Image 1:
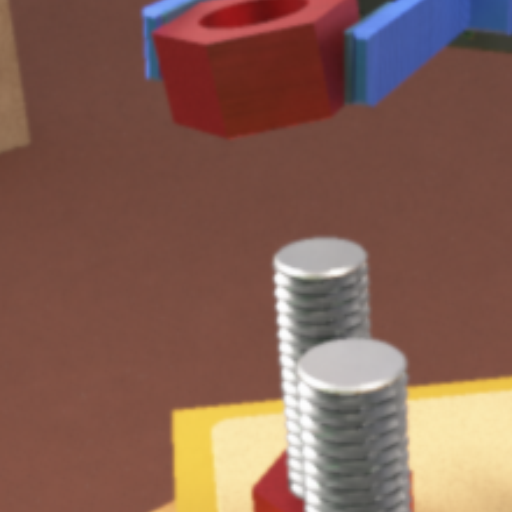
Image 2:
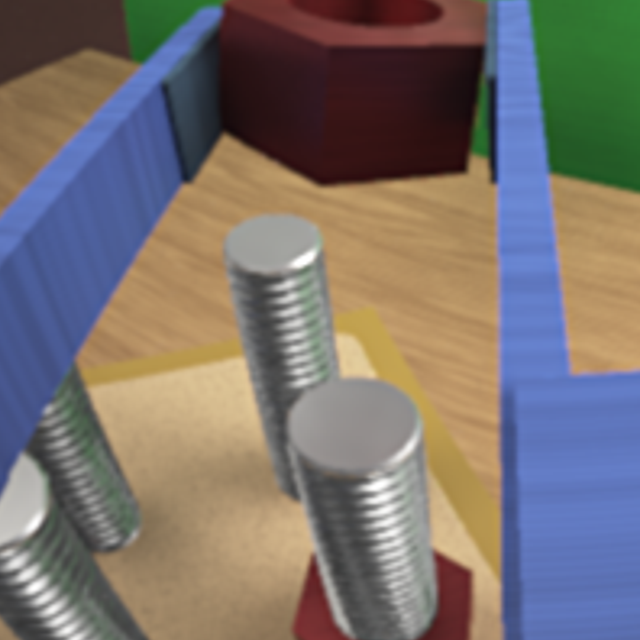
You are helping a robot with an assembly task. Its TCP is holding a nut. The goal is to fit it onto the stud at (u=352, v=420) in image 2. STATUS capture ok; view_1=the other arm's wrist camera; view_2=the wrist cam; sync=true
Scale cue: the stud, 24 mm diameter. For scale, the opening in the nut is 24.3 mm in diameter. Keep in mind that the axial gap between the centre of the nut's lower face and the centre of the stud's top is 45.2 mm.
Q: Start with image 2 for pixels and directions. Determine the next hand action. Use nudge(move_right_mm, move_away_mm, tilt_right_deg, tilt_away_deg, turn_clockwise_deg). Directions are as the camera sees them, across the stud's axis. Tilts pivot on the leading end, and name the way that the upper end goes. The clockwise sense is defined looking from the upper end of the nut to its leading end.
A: nudge(-5.3, -21.2, -8, -2, 0)
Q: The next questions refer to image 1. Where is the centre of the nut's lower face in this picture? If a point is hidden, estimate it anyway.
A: x=272, y=103
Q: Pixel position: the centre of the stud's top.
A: x=320, y=255
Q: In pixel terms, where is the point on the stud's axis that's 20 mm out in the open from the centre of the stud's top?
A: x=316, y=178
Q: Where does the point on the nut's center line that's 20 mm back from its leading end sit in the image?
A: x=253, y=13
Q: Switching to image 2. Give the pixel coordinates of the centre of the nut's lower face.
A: x=354, y=125
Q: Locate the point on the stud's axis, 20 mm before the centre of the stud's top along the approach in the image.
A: x=340, y=335
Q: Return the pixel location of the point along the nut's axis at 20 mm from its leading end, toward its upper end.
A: x=365, y=5
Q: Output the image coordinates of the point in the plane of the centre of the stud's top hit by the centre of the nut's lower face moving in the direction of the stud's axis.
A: x=372, y=337
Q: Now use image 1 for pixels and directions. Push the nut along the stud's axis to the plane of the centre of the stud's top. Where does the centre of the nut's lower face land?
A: x=285, y=290
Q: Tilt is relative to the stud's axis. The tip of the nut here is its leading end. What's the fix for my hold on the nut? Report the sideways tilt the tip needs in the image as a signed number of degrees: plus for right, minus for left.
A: -8°
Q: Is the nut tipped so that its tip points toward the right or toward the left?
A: Its tip points toward the right.
